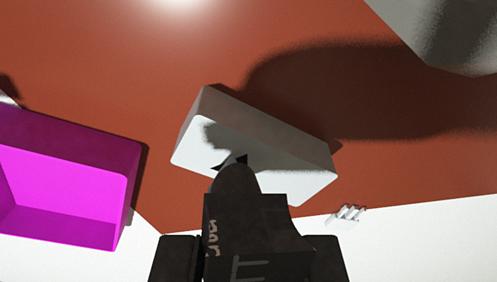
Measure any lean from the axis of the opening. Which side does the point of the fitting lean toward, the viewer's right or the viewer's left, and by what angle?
The viewer's left, 9°
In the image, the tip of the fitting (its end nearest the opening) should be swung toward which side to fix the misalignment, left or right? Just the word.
right
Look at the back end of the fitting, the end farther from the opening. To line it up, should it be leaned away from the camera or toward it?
Away
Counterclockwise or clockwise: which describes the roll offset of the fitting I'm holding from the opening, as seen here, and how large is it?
Counterclockwise, 21°.
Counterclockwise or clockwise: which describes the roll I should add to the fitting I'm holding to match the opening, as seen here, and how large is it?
Clockwise, 21°.
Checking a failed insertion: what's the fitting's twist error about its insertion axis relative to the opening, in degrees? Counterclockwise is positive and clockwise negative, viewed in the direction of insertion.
21°
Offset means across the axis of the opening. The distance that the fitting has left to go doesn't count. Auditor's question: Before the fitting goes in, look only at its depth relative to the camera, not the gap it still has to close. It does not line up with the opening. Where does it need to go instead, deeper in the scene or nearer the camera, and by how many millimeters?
Deeper in the scene, 3.9 mm
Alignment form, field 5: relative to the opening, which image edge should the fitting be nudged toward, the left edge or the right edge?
Right edge
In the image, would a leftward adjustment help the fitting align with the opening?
No
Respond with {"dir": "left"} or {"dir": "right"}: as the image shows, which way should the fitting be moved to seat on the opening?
{"dir": "right"}
